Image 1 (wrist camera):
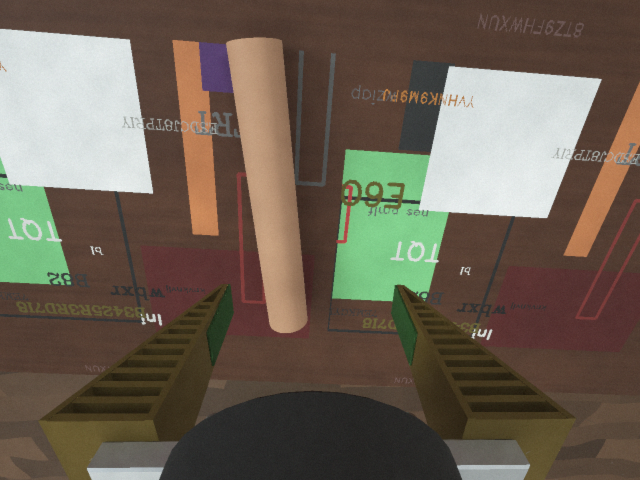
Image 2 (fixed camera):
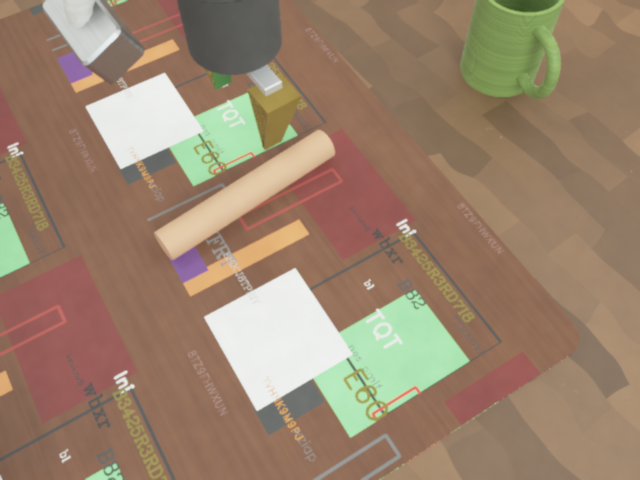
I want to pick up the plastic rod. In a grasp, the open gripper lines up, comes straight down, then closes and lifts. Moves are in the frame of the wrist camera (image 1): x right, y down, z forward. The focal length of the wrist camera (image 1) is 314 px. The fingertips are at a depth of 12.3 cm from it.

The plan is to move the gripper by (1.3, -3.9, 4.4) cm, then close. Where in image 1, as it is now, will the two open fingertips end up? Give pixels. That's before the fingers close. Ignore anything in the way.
(279, 208) and (397, 210)

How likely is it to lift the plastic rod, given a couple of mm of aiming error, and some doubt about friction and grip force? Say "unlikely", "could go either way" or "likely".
unlikely
